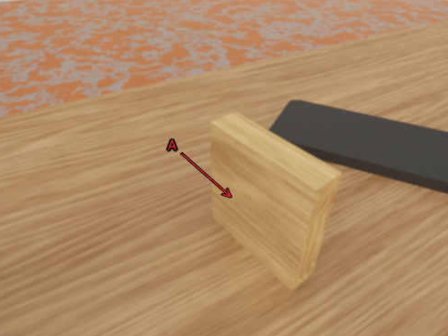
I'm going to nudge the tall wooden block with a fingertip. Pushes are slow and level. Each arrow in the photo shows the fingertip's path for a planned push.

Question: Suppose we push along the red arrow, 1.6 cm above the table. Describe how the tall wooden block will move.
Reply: It slides along with almost no turn.
